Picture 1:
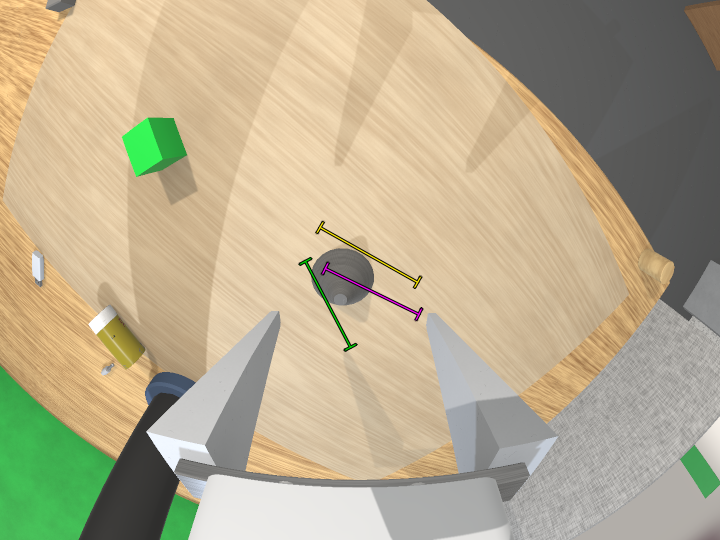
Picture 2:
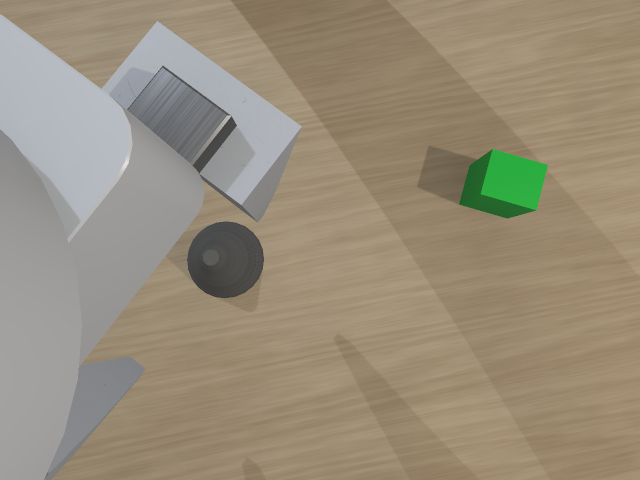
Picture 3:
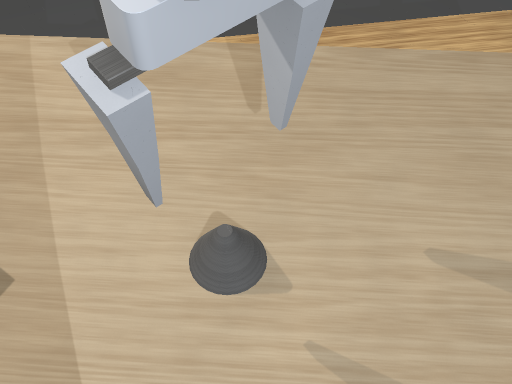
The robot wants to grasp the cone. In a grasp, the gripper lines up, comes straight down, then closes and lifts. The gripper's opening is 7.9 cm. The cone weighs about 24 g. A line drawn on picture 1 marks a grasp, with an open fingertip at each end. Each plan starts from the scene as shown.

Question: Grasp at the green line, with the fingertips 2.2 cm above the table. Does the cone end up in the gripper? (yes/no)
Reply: no

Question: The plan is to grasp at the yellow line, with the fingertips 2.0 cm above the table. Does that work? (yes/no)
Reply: no
